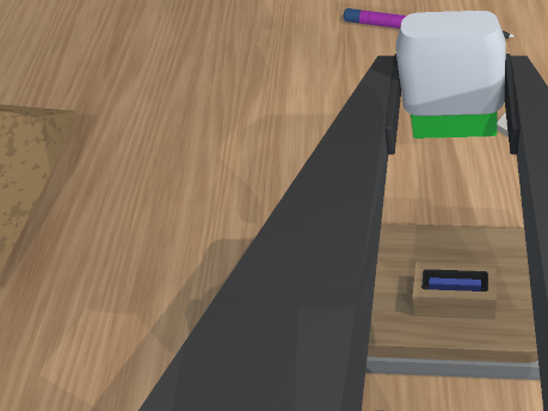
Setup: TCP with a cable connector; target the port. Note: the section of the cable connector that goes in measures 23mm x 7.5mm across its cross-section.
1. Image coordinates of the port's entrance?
(455, 280)

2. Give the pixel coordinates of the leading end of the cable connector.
(455, 127)

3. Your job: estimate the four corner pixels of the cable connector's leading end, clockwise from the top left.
(414, 119), (495, 116), (497, 136), (413, 139)

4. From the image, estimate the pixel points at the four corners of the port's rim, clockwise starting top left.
(423, 269), (488, 271), (488, 291), (421, 289)

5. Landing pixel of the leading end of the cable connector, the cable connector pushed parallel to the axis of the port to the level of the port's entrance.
(454, 280)

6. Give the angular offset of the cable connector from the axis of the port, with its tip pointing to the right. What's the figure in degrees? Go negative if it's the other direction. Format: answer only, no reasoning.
+2

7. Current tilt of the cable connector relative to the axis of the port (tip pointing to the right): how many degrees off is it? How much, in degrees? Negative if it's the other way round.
+2

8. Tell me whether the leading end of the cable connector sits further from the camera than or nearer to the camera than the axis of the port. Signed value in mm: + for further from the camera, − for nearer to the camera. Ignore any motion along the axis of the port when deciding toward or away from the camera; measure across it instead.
-0.2

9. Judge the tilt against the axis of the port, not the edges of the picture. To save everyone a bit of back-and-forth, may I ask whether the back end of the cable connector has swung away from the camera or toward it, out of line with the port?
Toward

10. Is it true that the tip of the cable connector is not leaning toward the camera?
Yes

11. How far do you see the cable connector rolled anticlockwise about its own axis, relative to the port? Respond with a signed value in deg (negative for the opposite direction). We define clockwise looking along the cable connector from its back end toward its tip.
+2

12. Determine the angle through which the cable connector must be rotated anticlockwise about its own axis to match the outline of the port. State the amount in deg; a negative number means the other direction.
-2

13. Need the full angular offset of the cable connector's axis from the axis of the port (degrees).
4 degrees
